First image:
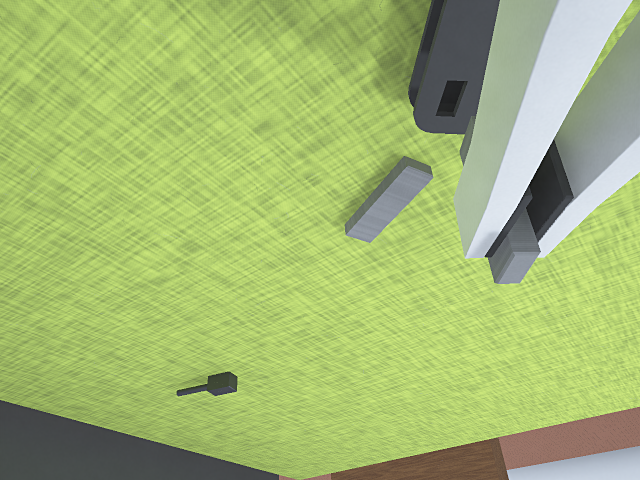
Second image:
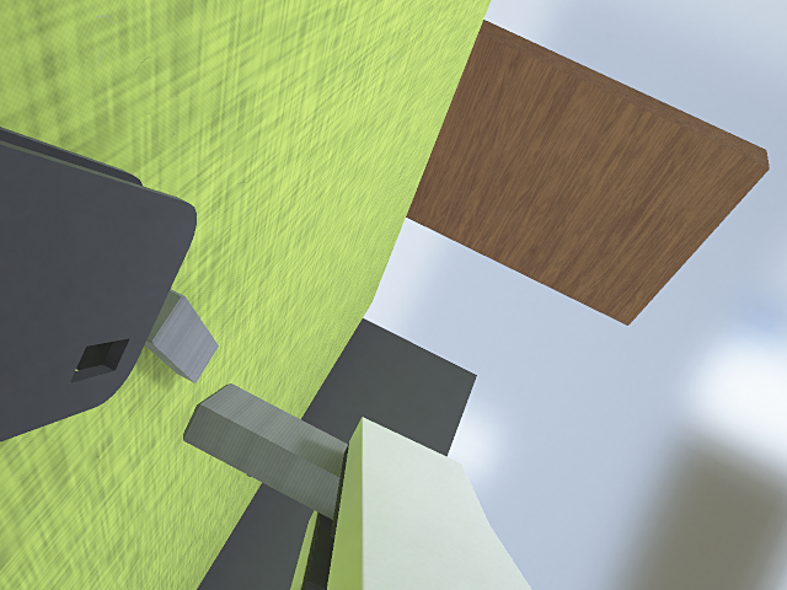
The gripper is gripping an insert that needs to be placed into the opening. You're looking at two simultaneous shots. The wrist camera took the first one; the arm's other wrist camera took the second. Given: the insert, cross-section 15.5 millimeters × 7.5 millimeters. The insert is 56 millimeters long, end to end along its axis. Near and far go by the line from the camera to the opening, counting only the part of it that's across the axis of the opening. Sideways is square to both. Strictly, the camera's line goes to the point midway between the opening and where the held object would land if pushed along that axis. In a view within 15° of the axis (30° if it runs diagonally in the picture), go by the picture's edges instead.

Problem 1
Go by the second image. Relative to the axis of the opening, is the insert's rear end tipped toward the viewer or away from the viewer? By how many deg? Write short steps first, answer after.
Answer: If it were straight, the insert would be seen about 76° from end-on
It's seen about 78° from end-on
Its rear end leans 78 - 76 = 2° away from the viewer, so its tip points toward the viewer
Answer: Away, 2°

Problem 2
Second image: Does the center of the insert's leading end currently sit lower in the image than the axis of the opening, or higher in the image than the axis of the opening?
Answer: Higher

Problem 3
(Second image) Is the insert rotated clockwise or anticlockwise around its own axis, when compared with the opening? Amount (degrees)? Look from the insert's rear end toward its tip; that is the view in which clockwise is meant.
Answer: Anticlockwise, 4°

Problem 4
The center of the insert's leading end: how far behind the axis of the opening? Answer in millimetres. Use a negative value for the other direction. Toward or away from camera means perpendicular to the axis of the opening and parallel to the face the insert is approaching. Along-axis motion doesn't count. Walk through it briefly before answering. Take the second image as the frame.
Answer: The second image: tip at [205, 408], opening at [101, 359]
The first image: tip at [475, 133], opening at [451, 99]
Let g be the gap along the axis, d the offset away from the second image's camera, and s the offset downward in the second image
s ≈ -0.9 mm
In the second image it looks 20.1 mm out along the axis: 0.92 g + 0.4 d = 20.1
In the first image it looks 4.0 mm across the axis (right is positive): -0.78 d - 0.62 s = 4.0
Solving: g = 23.8 mm, d = -4.4 mm
Answer: -4.4
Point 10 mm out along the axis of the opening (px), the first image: [456, 116]
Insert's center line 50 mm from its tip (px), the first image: [512, 253]
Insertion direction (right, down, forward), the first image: [-0.03, -0.80, 0.60]
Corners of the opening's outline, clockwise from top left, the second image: [86, 346], [130, 338], [115, 370], [69, 383]
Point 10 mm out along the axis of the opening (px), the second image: [145, 382]
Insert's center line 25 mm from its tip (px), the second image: [323, 470]
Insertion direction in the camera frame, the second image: [-0.89, -0.45, 0.06]
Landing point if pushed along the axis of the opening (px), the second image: [95, 350]
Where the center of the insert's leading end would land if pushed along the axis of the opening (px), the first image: [460, 90]

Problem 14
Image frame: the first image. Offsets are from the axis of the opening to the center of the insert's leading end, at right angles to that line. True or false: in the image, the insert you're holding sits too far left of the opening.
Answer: False

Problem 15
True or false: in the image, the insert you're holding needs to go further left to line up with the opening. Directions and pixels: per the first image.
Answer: True
